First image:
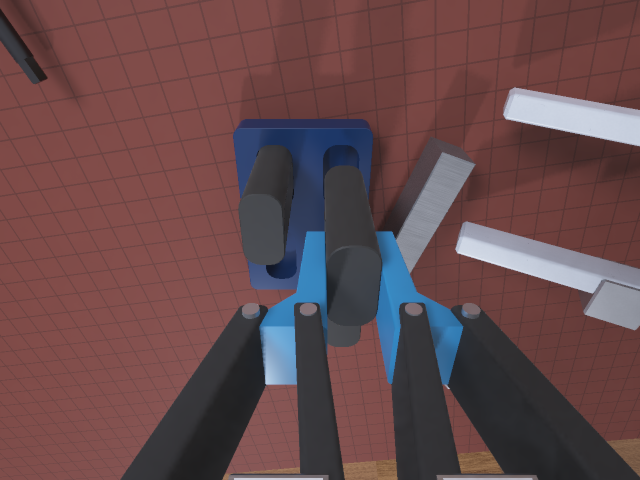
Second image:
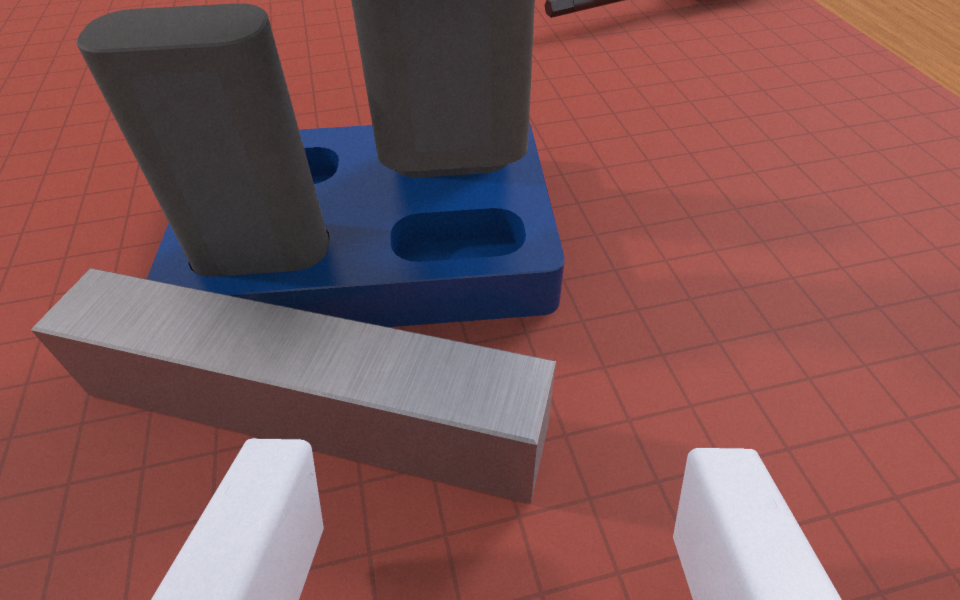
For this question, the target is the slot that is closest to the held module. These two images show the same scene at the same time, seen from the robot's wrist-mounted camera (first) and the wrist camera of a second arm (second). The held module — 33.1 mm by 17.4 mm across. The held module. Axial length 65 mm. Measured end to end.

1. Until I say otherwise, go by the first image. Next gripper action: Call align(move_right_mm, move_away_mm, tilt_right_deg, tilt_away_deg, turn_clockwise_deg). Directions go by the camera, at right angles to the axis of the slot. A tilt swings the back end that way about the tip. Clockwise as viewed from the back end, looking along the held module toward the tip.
align(0.0, 0.0, 0, 0, 0)
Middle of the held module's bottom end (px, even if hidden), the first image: (343, 199)
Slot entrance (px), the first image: (340, 176)
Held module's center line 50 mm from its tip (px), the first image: (350, 261)
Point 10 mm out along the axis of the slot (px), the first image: (341, 184)
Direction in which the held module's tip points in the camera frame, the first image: [0.00, -0.53, 0.85]
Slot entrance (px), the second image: (458, 233)
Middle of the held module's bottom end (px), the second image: (452, 146)
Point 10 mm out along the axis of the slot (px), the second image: (456, 202)
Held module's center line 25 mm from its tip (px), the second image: (445, 34)
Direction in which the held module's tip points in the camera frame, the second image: [0.02, 0.67, 0.74]
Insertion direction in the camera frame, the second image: [0.02, 0.67, 0.74]
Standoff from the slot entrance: 25.8 mm
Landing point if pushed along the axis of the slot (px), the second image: (458, 233)
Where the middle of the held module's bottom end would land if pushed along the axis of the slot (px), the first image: (340, 176)
